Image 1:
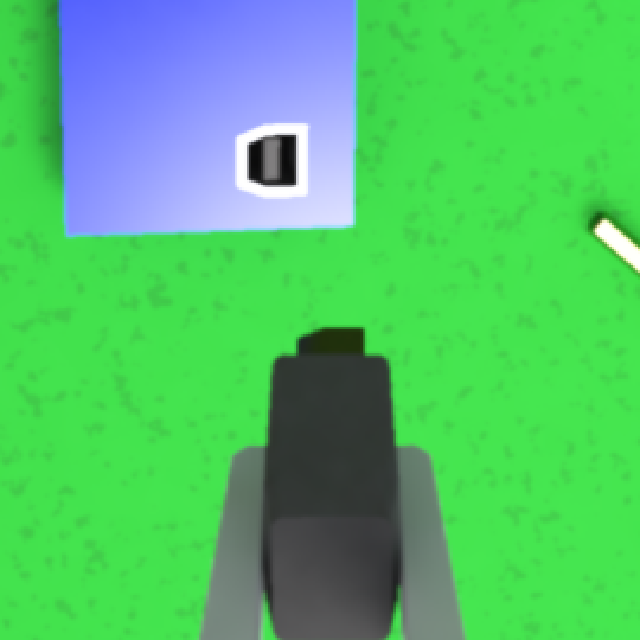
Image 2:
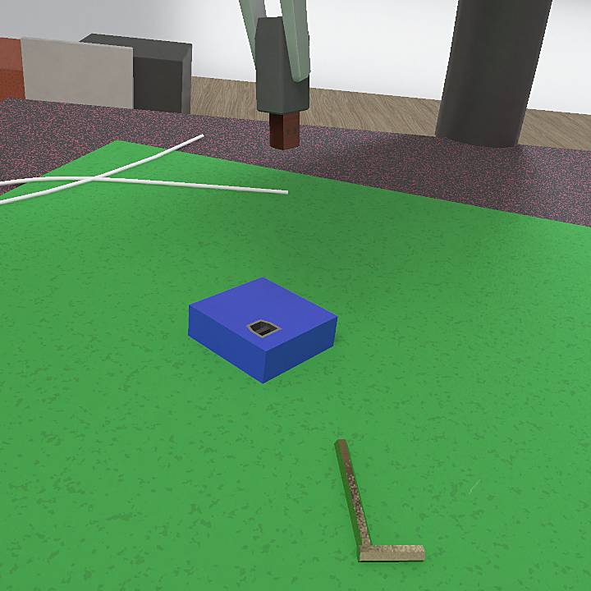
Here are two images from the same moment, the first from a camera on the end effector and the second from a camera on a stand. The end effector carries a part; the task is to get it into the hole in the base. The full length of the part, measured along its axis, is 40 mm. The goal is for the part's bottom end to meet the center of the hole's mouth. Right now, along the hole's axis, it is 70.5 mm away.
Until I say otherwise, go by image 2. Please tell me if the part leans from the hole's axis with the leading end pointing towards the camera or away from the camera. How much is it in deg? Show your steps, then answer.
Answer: Leading end at (283, 147)
30 mm back along its center line: (282, 52)
If it were straight, that would be at (292, 53)
The difference has a component of 0.8 px away from the camera
At about 0.48 px/mm, that's 0.8 / 0.48 = 1.7 mm
Its back end leans asin(1.7 / 30) = 3° that way, so its leading end points towards the camera
Answer: towards, 3 degrees

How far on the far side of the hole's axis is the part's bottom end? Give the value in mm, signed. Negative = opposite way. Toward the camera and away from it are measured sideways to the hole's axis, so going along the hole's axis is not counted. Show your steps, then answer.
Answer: Image 2: leading end at (283, 147), hole at (262, 328)
Image 1: leading end at (330, 359), hole at (272, 160)
Let g be the gap along the axis, d the offset away from image 2's camera, and s the offset to the right in image 2
s ≈ 1.2 mm
In image 2 it looks 60.9 mm out along the axis: 0.86 g + 0.51 d = 60.9
In image 1 it looks 22.5 mm out along the axis: 0.34 g - 0.83 d - 0.44 s = 22.5
Solving: g = 70.2 mm, d = 1.0 mm
Answer: +1.0

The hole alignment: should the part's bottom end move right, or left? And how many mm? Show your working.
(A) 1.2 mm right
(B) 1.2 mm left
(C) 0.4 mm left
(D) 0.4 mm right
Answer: Leading end at (283, 147), hole at (262, 328)
Gap along the axis ≈ 70.5 mm
Pushed straight in, it lands at (265, 327)
Its miss has a component of 3.1 px right
Scale that way ≈ 2.61 px/mm
Offset = 3.1 / 2.61 = 1.2 mm
Answer: B

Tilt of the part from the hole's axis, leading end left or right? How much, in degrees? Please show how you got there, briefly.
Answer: Leading end at (283, 147)
30 mm back along its center line: (282, 52)
If it were straight, that would be at (292, 53)
The difference has a component of 10.3 px left
At about 3.18 px/mm, that's 10.3 / 3.18 = 3.2 mm
Its back end leans asin(3.2 / 30) = 6° that way, so its leading end points right
Answer: right, 6 degrees
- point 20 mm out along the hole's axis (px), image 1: (284, 208)
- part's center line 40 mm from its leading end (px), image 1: (331, 579)
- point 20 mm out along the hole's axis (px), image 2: (267, 281)
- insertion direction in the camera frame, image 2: [-0.10, 0.88, 0.47]
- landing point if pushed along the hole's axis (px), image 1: (274, 151)
